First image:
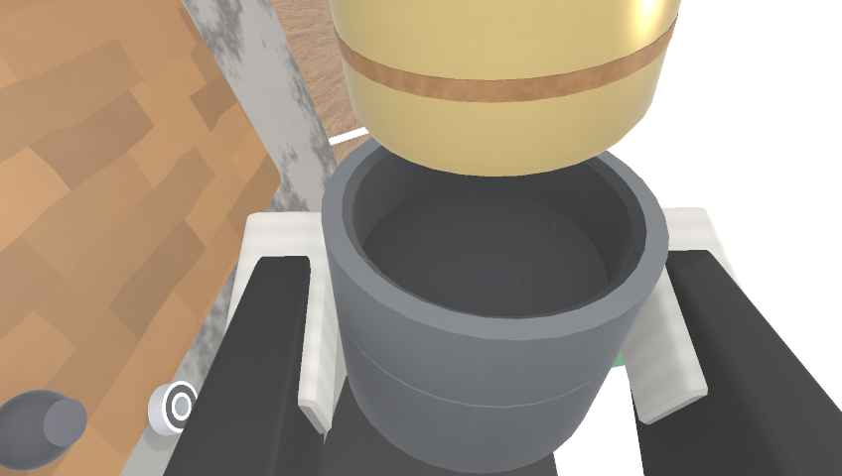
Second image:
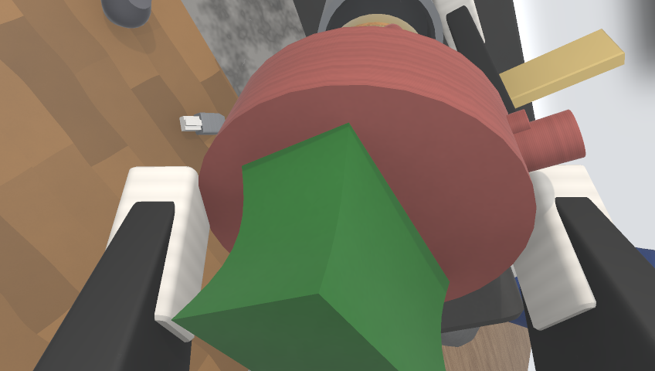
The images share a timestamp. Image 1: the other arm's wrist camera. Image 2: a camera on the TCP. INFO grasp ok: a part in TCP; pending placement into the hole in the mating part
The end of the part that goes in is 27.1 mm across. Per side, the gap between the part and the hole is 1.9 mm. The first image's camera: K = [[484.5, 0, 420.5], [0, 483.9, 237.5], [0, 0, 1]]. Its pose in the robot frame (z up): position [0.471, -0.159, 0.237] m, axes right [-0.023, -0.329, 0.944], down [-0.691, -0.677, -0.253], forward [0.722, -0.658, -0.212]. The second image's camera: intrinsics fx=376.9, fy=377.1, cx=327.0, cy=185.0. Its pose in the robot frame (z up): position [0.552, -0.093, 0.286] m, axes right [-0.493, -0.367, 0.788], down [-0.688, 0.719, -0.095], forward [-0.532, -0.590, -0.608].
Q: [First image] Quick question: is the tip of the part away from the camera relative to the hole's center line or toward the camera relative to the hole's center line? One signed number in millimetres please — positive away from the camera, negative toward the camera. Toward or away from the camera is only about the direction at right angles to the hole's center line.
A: 0.6
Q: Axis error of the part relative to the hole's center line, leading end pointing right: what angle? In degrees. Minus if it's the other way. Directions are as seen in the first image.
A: 5
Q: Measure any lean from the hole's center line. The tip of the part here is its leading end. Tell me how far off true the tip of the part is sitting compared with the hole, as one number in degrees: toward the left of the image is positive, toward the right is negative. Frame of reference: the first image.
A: -5°
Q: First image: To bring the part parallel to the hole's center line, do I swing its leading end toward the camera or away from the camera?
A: toward
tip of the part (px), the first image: (495,90)
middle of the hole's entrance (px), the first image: (491,198)
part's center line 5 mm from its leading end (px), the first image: (496,38)
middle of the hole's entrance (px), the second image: (378,47)
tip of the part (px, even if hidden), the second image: (375,63)
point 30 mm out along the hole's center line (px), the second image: (382,93)
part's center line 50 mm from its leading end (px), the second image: (360,194)
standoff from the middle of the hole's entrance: 12.5 mm
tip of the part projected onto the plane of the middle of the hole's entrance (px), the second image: (374,46)
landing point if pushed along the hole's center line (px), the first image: (481,194)
